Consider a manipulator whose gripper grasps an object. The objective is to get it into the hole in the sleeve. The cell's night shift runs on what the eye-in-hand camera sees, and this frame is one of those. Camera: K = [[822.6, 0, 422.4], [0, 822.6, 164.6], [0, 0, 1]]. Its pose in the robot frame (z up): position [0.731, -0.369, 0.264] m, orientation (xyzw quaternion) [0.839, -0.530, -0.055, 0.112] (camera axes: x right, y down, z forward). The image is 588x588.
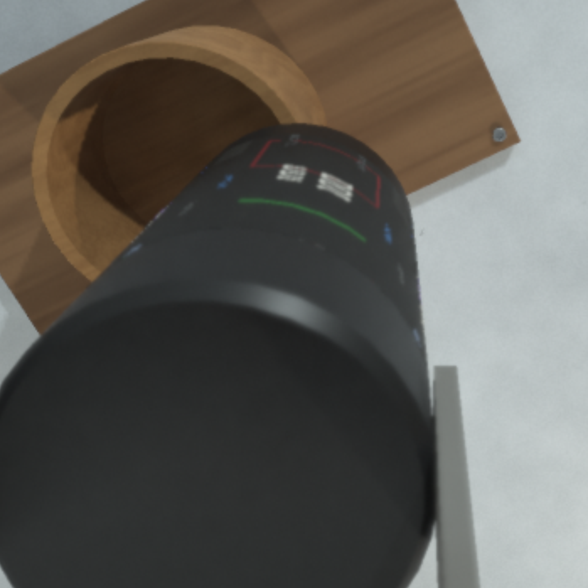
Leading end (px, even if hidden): (301, 232)
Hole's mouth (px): (173, 182)
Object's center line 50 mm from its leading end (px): (275, 305)
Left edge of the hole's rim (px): (47, 183)
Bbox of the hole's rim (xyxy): [47, 57, 297, 297]
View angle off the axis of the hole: 22 deg
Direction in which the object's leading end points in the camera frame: [-0.04, -0.22, 0.97]
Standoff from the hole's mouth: 1.0 mm
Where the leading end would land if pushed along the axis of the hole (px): (301, 231)

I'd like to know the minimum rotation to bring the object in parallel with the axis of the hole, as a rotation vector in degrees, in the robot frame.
[0, -2, 0]

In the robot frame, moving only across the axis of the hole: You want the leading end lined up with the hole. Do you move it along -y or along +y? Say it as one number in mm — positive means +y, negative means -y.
35.7

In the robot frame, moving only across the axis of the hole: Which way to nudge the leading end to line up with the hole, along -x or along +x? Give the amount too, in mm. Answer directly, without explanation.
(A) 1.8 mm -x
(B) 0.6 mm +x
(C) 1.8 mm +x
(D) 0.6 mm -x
A

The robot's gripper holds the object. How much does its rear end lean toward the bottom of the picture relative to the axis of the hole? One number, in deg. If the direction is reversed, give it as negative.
-1

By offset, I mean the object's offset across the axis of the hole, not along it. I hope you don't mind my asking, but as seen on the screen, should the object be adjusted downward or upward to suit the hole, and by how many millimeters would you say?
Upward, 13.9 mm

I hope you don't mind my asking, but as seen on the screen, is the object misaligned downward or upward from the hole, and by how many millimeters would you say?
Downward, 13.9 mm

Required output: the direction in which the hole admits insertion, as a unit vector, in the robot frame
[0.00, 0.00, -1.00]

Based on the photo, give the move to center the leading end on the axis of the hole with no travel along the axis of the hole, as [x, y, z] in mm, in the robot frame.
[-1.8, 35.7, 0.0]
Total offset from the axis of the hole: 35.8 mm
